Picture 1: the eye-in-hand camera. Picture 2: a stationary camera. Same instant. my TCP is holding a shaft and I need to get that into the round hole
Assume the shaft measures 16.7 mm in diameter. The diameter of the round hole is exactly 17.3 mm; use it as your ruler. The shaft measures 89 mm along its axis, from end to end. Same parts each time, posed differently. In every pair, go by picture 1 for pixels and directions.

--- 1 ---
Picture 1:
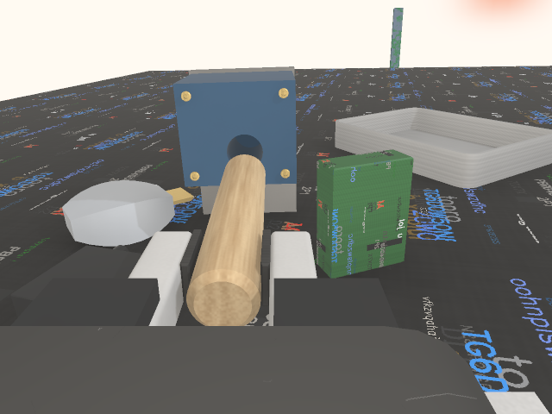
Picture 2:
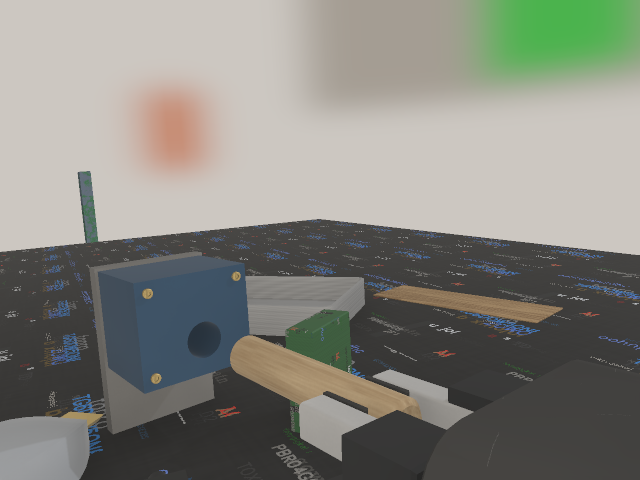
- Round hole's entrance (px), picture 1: [244, 152]
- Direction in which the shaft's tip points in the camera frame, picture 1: [-0.01, -0.40, 0.92]

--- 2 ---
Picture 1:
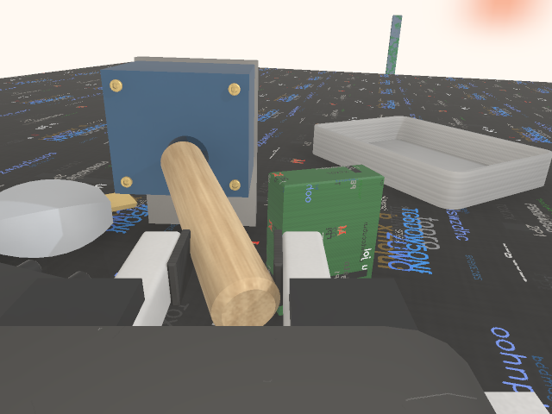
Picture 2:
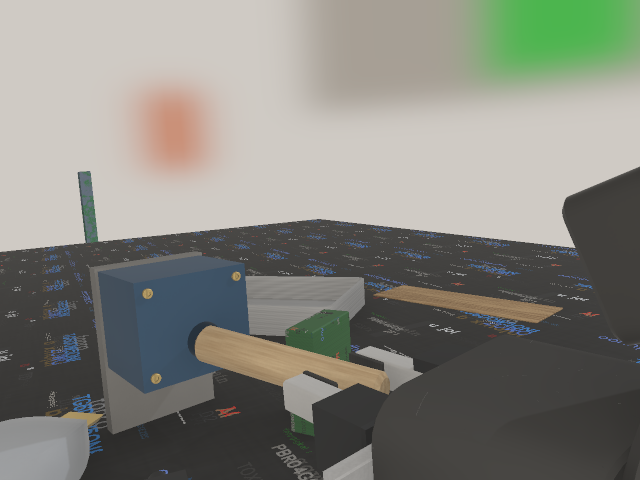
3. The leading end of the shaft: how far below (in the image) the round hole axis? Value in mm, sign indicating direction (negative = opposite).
0.3
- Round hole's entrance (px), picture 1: [187, 157]
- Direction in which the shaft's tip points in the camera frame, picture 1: [-0.35, -0.48, 0.81]

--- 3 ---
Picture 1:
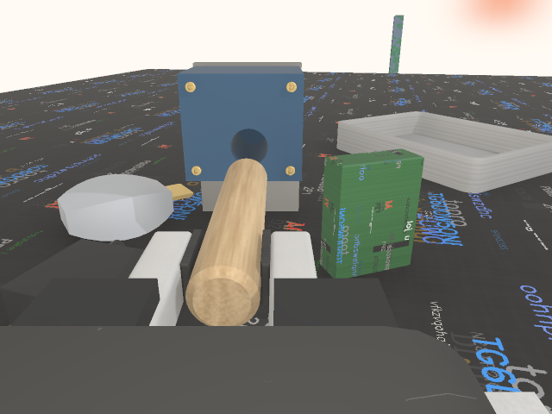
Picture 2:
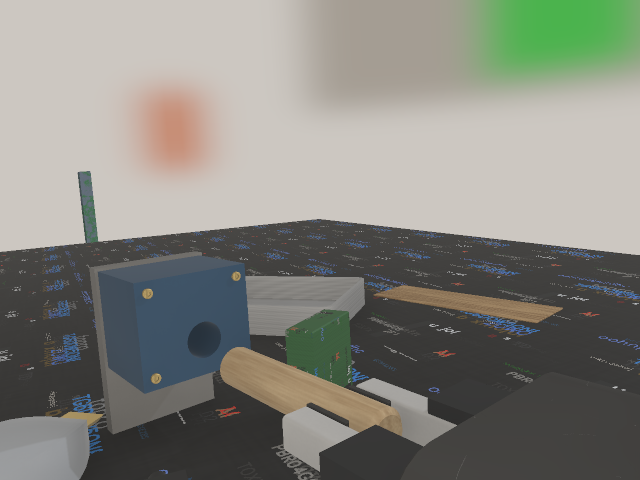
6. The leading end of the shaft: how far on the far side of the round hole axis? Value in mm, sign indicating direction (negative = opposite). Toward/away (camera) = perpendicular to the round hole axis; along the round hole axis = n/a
5.7
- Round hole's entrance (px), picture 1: [249, 147]
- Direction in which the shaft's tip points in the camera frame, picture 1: [0.00, -0.38, 0.93]

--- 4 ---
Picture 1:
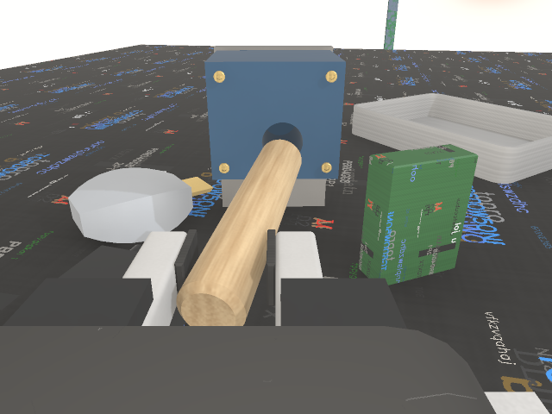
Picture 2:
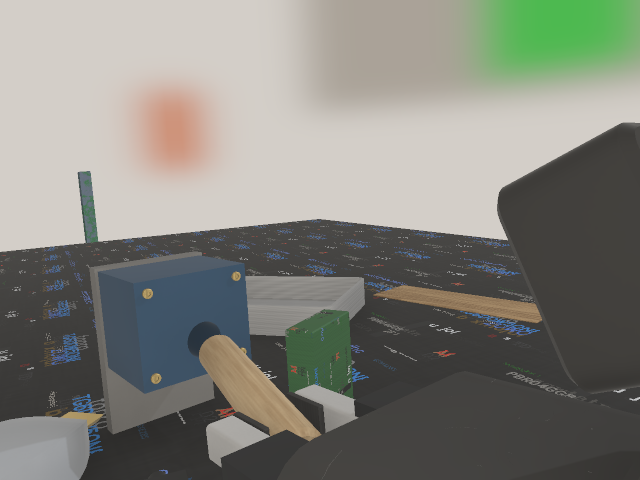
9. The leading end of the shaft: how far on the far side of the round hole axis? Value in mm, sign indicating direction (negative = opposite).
2.5
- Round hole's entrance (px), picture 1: [282, 142]
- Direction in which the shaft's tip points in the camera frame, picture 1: [0.20, -0.50, 0.85]

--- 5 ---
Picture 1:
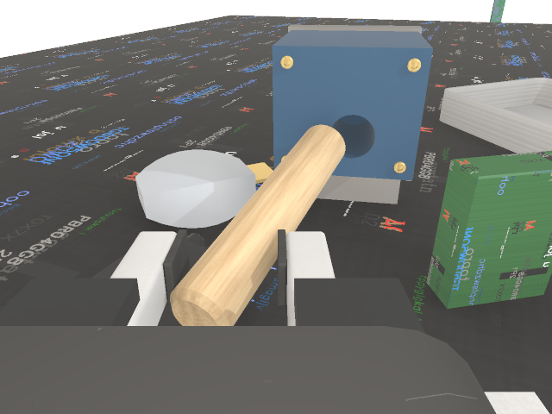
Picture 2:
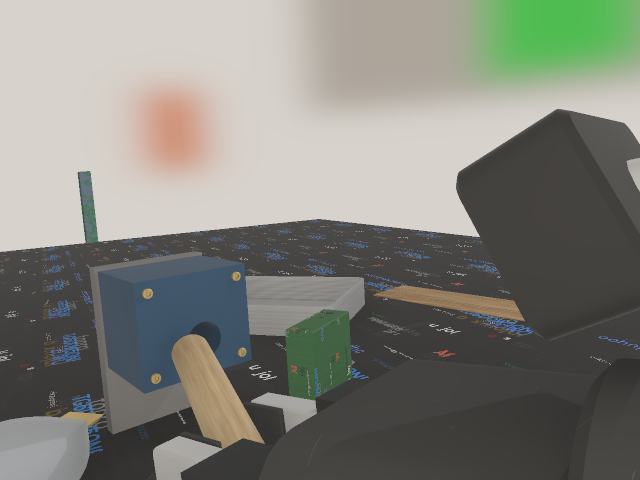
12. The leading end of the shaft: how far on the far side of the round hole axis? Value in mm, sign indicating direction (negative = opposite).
2.2
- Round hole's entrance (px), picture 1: [351, 137]
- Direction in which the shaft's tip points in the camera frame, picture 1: [0.42, -0.57, 0.70]

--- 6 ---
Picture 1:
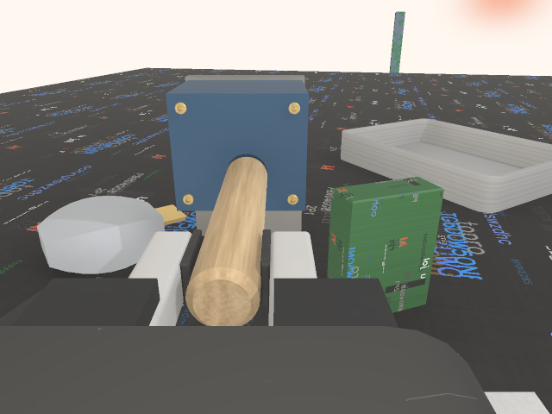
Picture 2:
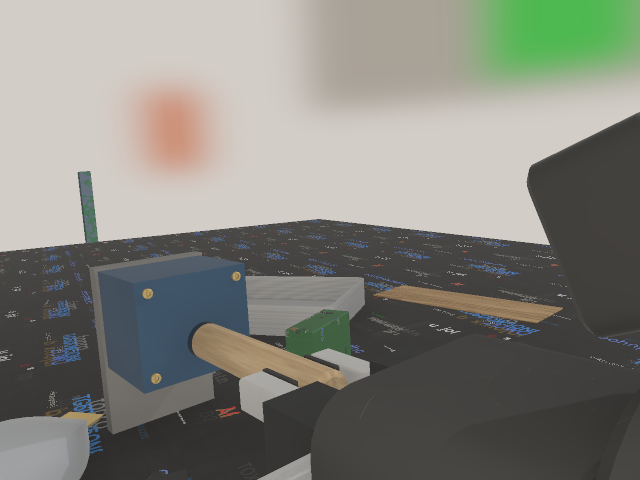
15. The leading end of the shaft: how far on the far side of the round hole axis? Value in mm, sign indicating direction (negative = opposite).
0.0
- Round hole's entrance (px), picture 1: [246, 174]
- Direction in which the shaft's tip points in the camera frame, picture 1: [0.00, -0.39, 0.92]
